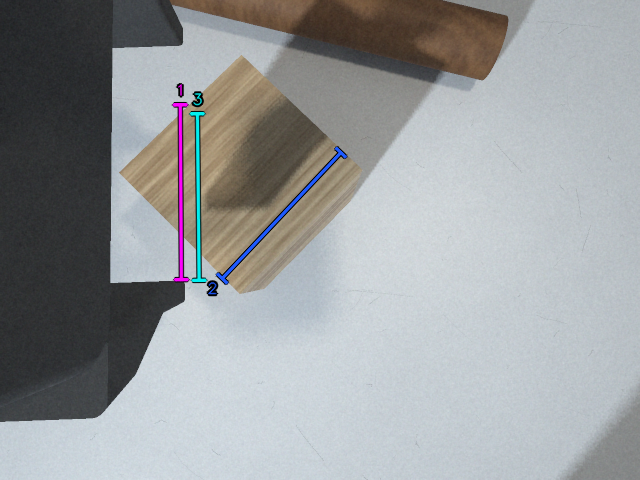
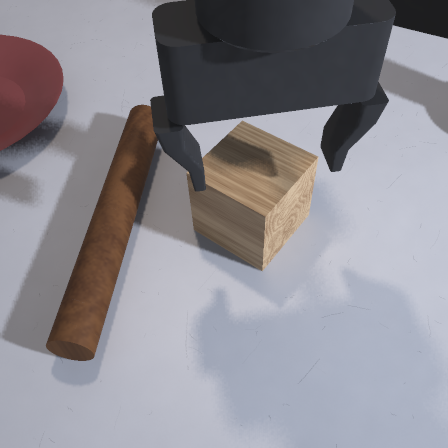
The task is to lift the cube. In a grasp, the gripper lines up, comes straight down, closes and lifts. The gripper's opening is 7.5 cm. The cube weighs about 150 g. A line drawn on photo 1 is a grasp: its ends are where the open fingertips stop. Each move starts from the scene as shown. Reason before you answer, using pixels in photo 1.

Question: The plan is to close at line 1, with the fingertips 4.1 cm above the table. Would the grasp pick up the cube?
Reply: Open fingertips: (180, 104) and (181, 279)
Way in: clear.
The fingers overlap it by 2.2 cm from their tips.
They meet a corner or a slope.
That's too steep for friction to hold.
Answer: No

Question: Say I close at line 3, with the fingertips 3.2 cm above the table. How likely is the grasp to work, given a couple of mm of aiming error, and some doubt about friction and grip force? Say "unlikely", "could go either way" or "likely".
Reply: Open fingertips: (197, 113) and (199, 280)
Way in: clear.
The fingers overlap it by 3.1 cm from their tips.
They meet a corner or a slope.
That's too steep for friction to hold.
Answer: unlikely
